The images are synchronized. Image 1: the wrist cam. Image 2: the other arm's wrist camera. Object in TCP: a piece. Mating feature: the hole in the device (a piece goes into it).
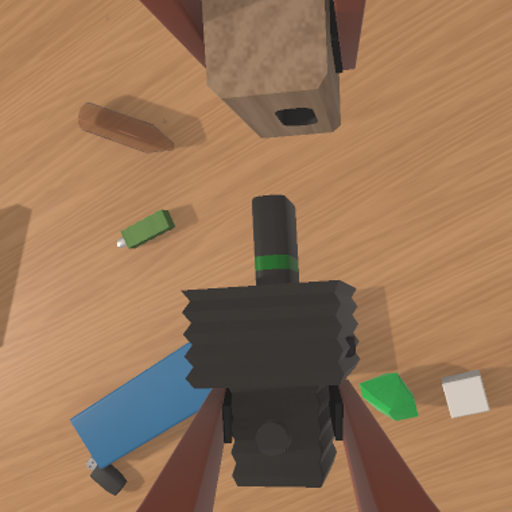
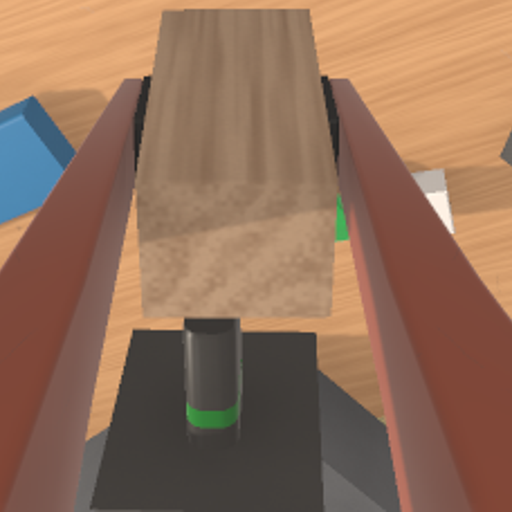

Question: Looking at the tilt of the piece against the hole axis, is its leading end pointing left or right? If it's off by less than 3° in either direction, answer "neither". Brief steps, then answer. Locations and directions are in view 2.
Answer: Leading end at (212, 300)
30 mm back along its center line: (217, 444)
If it were straight, that would be at (214, 428)
The difference has a component of 3.4 px right
At about 5.55 px/mm, that's 3.4 / 5.55 = 0.6 mm
Its back end leans asin(0.6 / 30) = 1° that way, so its leading end points left
=> neither

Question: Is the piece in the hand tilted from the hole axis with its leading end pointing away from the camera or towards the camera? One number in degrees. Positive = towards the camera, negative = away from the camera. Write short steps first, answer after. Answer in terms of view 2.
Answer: Leading end at (212, 300)
30 mm back along its center line: (217, 444)
If it were straight, that would be at (214, 428)
The difference has a component of 17.2 px towards the camera
At about 4.81 px/mm, that's 17.2 / 4.81 = 3.6 mm
Its back end leans asin(3.6 / 30) = 7° that way, so its leading end points away from the camera
=> -7

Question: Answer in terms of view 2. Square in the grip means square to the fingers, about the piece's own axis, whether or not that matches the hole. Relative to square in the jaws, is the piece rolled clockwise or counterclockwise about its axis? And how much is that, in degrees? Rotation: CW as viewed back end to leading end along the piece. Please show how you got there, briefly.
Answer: Across its leading end, its midline runs from (187, 300) to (236, 301)
Square in the fingers, that would run from (187, 304) to (236, 297)
So it's rolled about 13° counterclockwise
=> counterclockwise, 13°

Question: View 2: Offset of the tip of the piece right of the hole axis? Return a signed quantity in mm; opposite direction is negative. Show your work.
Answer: Leading end at (212, 300), hole at (255, 211)
Gap along the axis ≈ 20.0 mm
Pushed straight in, it lands at (210, 204)
Its miss has a component of 44.7 px left
Scale that way ≈ 6.27 px/mm
Offset = 44.7 / 6.27 = 7.1 mm
=> -7.1

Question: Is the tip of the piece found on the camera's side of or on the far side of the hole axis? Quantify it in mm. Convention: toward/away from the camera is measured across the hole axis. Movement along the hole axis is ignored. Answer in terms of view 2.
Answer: far side, 1.7 mm

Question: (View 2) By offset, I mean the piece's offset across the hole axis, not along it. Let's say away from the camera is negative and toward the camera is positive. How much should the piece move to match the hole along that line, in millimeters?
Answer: +1.7 mm
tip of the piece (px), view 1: (274, 202)
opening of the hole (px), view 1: (297, 117)
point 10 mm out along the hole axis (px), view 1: (299, 158)
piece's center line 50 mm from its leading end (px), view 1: (284, 395)
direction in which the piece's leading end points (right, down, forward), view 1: [-0.05, -1.00, 0.00]
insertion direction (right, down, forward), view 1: [-0.05, -0.99, -0.12]
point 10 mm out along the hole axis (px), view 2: (254, 260)
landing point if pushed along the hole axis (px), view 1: (270, 121)

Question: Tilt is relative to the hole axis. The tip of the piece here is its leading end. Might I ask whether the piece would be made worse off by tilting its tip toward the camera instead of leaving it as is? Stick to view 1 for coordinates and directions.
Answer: No
